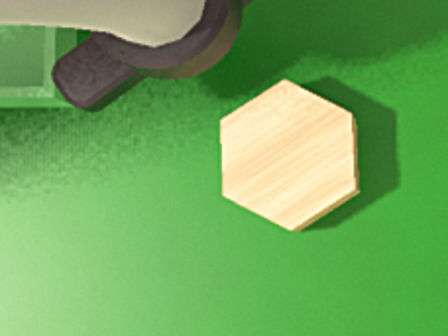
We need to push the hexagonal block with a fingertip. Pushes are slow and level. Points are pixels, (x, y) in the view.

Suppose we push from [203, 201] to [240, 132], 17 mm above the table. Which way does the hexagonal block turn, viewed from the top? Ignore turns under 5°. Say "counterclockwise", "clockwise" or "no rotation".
clockwise

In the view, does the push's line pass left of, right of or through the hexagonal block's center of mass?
Left of it

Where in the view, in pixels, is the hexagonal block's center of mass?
[291, 157]

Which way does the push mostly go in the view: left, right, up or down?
up
